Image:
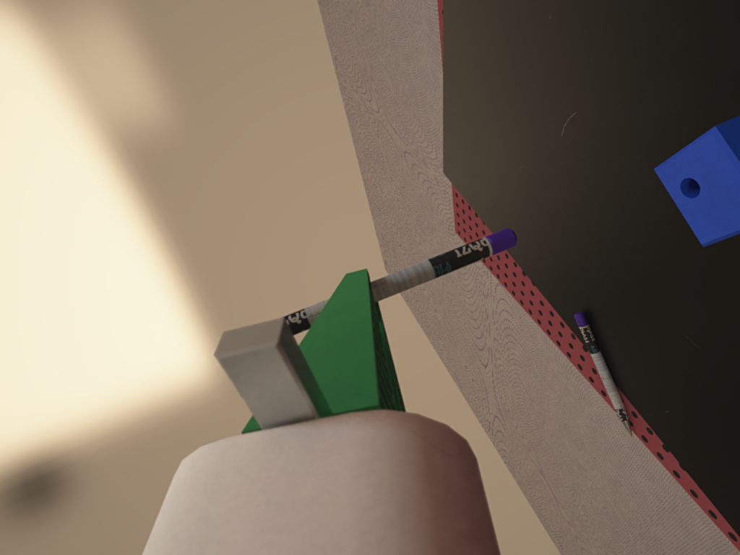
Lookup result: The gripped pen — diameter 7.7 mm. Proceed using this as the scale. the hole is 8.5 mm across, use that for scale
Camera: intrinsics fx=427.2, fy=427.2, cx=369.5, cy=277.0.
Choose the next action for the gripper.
Shift the gripped pen 10 mm down in the image and 3 mm closer to the camera. Then guide it straight in.
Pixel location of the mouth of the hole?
x=689, y=188
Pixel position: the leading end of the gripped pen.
x=512, y=236
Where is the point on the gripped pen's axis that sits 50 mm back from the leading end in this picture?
x=392, y=284
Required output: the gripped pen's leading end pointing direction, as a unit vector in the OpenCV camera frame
[0.93, -0.37, 0.10]
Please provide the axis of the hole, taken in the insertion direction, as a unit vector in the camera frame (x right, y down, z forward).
[0.91, -0.39, 0.11]
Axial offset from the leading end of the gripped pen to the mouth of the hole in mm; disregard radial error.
73 mm
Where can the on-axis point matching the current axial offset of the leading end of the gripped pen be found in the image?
x=527, y=259
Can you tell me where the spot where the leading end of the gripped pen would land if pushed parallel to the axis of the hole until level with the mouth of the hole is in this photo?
x=672, y=167
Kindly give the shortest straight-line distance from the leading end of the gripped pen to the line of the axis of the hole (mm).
11 mm
